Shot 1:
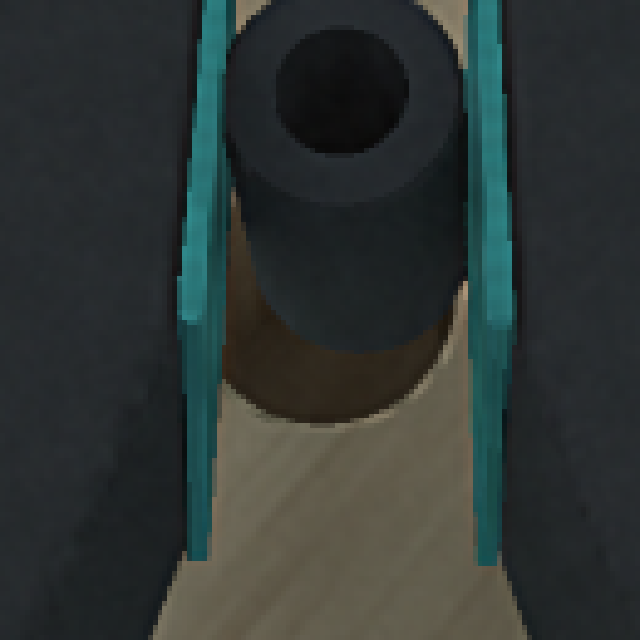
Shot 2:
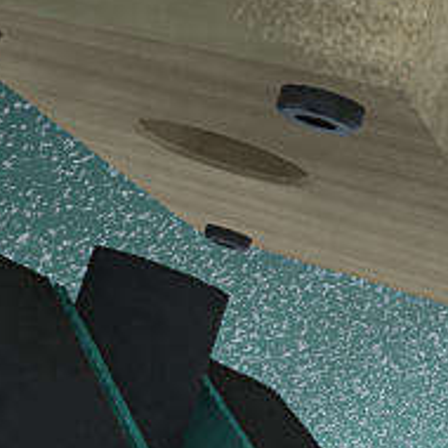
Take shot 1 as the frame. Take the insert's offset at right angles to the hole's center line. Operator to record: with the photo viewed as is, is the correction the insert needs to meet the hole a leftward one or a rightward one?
Leftward

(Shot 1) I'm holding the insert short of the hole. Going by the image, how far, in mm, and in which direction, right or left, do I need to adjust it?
2.1 mm, left

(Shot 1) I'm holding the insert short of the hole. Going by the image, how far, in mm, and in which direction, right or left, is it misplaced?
2.1 mm, right

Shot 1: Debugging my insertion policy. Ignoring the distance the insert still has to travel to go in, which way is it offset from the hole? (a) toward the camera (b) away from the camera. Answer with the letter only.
a
